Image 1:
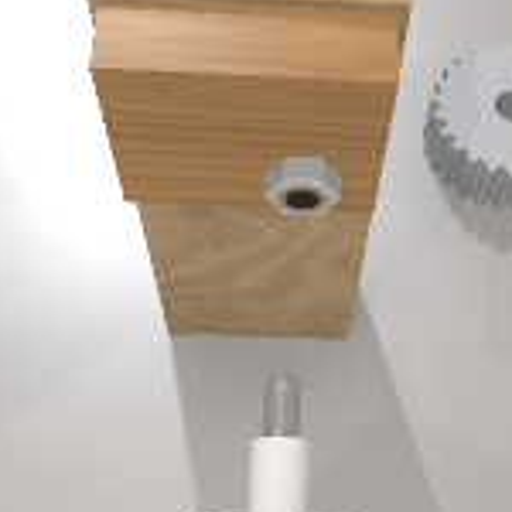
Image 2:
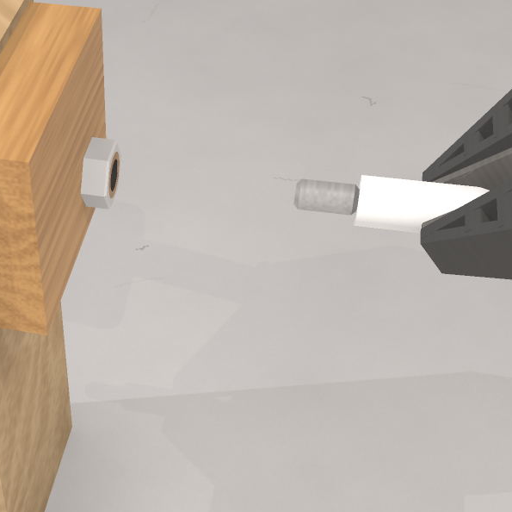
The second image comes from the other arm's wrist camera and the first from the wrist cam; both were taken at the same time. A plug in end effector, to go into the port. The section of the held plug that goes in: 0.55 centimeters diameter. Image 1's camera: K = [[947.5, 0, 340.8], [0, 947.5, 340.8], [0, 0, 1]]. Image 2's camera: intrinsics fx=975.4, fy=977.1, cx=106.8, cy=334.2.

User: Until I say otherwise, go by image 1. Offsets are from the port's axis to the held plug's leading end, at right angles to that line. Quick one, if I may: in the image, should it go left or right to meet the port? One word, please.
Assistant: right
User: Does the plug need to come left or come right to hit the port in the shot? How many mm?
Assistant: Right, 2 mm
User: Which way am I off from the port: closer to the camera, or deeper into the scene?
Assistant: Closer to the camera.
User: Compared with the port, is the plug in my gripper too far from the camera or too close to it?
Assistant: It's too close to the camera.
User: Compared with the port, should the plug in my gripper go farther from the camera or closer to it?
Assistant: It should go farther from the camera.
